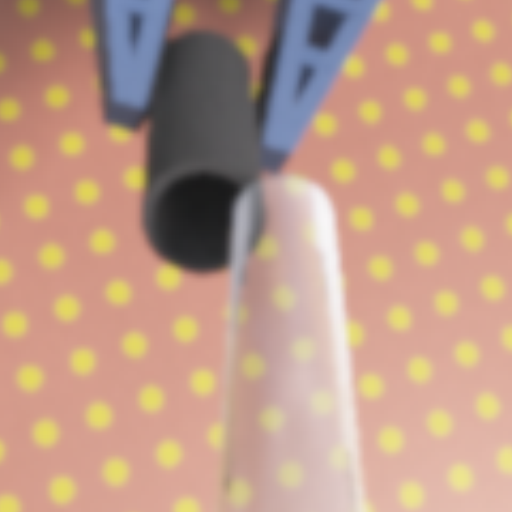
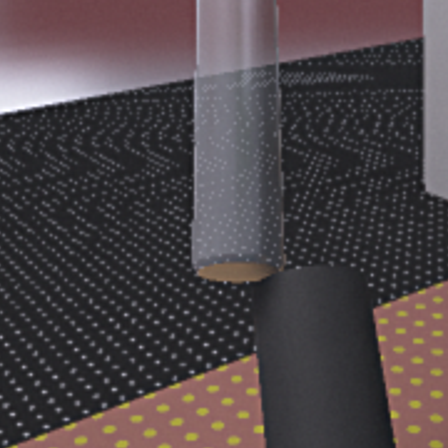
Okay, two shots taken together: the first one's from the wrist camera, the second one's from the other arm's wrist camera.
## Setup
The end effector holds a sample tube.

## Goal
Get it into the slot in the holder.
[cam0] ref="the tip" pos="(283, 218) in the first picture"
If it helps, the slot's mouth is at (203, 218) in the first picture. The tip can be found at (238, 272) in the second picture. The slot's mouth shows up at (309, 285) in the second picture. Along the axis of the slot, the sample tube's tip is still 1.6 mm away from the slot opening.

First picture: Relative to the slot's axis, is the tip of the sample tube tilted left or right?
Right
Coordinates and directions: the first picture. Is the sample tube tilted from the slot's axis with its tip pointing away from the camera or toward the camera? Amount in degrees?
Away, 7°
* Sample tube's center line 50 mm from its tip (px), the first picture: (287, 407)
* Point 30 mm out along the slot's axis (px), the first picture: (206, 345)
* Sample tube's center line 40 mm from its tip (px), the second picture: (237, 15)
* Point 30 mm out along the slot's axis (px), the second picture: (284, 97)
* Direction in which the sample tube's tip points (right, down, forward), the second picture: [0.01, 0.89, -0.46]
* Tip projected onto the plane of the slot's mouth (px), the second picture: (239, 284)
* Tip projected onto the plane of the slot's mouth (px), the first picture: (282, 212)
